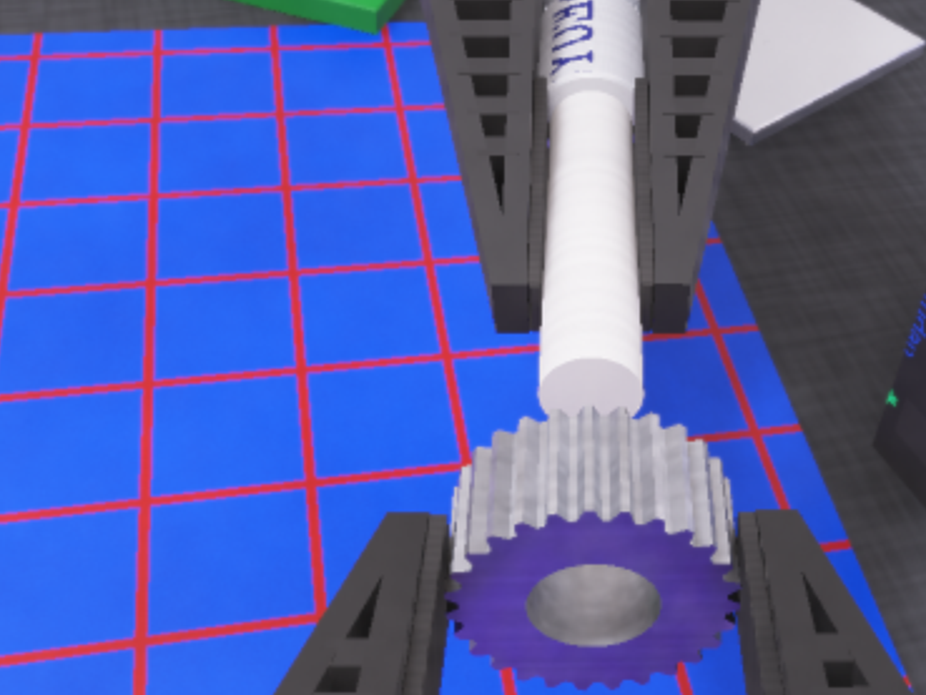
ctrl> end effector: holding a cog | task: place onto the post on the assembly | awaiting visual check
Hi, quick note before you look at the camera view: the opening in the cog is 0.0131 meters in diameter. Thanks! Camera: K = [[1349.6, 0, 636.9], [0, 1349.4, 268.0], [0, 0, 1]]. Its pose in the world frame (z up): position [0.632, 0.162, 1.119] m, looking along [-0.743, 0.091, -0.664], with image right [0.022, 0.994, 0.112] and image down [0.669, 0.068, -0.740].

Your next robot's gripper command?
It's lined up and straight, so push it straight on.
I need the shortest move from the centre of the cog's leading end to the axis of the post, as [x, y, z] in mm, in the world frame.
[0.0, -0.2, -0.2]
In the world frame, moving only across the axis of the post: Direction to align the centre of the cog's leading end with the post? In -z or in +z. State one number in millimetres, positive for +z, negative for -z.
-0.2
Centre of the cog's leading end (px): [592, 501]
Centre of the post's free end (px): [591, 395]
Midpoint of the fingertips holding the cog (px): [593, 550]
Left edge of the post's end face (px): [538, 395]
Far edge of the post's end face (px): [591, 431]
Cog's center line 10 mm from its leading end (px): [593, 580]
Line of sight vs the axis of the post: 45.4°
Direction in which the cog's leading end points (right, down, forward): [-0.03, -0.64, 0.76]
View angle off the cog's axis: 49.9°
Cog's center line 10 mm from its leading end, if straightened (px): [592, 580]
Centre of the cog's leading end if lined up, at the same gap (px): [591, 502]
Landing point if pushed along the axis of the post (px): [592, 394]
